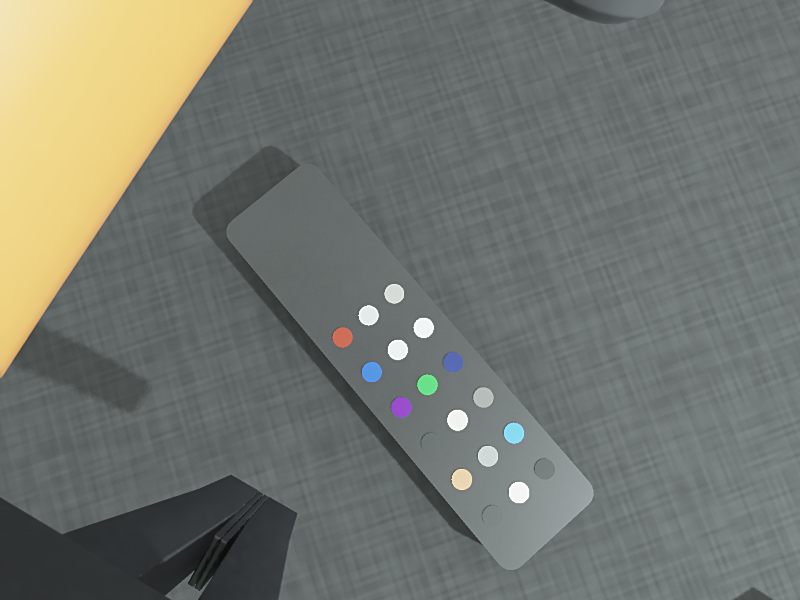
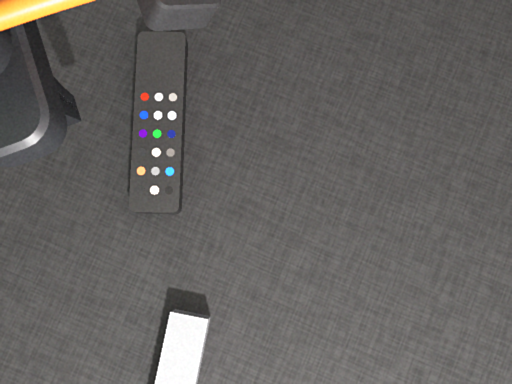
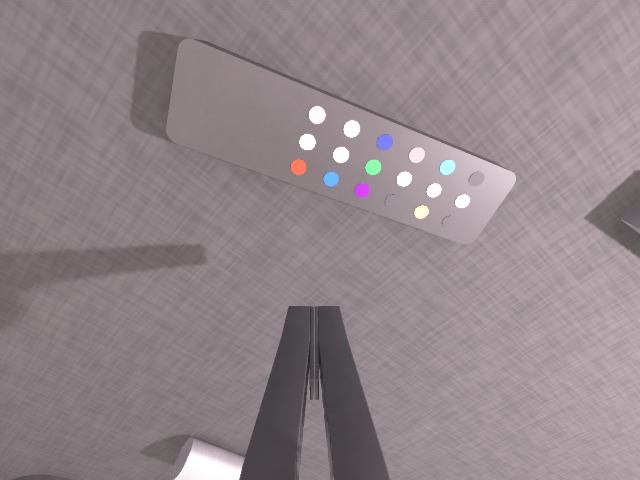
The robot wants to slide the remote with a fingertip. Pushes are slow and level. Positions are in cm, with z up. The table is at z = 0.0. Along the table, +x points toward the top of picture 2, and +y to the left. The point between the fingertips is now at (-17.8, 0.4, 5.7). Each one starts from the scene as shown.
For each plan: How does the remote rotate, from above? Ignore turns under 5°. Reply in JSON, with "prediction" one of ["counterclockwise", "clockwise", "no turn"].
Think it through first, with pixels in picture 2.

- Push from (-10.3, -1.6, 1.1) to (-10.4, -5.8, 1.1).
Center of mass: (159, 122)
Path: (116, 43) to (164, 44)
Looking along the push, its line passes 7.0 cm left of the center of mass.
Pushing on the left turns it clockwise.
Answer: {"prediction": "clockwise"}

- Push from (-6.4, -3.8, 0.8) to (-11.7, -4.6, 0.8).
Center of mass: (159, 122)
Path: (143, 2) to (150, 59)
The line of the push goes through the center of mass.
That leaves almost no lever to turn it.
Answer: {"prediction": "no turn"}

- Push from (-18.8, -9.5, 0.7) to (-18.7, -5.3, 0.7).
Center of mass: (159, 122)
Path: (205, 138) to (157, 137)
Looking along the push, its line passes 1.3 cm left of the center of mass.
Pushing on the left turns it clockwise.
Answer: {"prediction": "clockwise"}
